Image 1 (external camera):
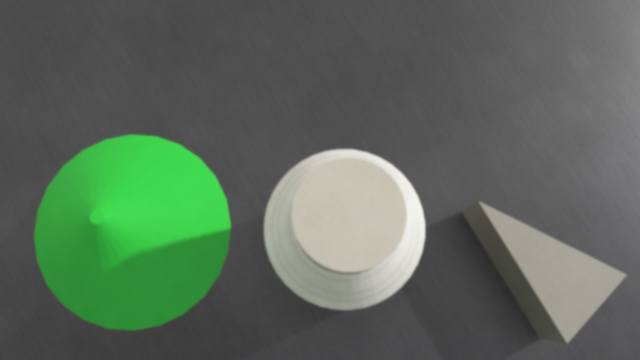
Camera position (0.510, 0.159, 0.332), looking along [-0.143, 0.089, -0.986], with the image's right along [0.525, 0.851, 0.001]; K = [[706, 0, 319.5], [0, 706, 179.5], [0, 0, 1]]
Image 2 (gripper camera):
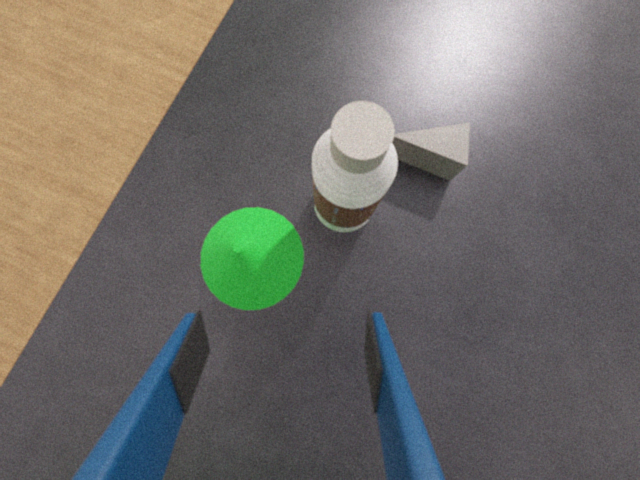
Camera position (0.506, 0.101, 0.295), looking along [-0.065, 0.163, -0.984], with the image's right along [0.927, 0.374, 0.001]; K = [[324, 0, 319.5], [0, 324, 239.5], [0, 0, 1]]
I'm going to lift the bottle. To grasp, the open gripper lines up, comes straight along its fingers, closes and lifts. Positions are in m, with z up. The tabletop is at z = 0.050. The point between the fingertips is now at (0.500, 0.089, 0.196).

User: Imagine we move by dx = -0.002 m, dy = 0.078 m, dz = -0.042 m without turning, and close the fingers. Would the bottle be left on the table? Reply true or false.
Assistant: false

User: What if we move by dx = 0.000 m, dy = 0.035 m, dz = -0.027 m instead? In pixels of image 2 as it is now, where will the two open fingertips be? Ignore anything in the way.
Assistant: (267, 239) and (386, 239)

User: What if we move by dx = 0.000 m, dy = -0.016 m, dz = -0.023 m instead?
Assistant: (209, 366) and (340, 366)

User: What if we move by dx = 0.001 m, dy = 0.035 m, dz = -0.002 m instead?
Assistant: (257, 226) and (404, 226)

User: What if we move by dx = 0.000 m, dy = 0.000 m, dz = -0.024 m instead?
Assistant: (228, 324) and (356, 323)
